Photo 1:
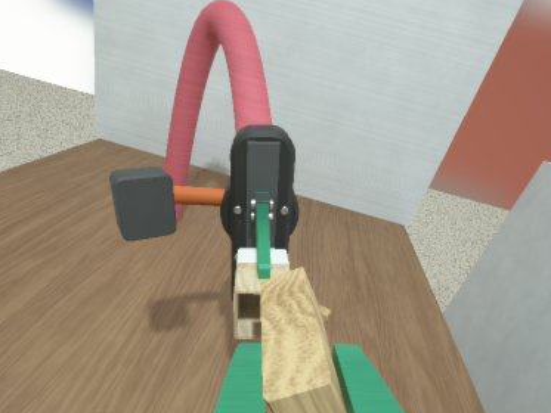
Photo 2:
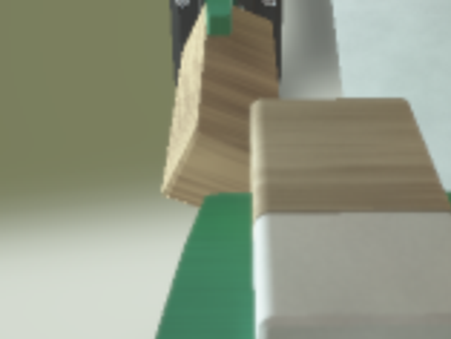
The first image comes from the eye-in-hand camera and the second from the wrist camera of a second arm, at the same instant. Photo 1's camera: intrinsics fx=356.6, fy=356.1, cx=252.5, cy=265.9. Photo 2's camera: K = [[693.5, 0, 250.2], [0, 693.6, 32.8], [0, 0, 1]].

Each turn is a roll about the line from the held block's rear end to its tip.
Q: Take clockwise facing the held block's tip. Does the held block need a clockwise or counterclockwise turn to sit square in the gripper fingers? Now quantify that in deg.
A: counterclockwise, 24°
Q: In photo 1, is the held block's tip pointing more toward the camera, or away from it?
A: away
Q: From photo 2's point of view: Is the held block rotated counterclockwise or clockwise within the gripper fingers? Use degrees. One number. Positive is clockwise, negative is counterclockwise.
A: 24
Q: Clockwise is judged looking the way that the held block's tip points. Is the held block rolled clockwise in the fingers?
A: no
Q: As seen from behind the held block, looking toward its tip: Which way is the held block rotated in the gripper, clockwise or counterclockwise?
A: counterclockwise
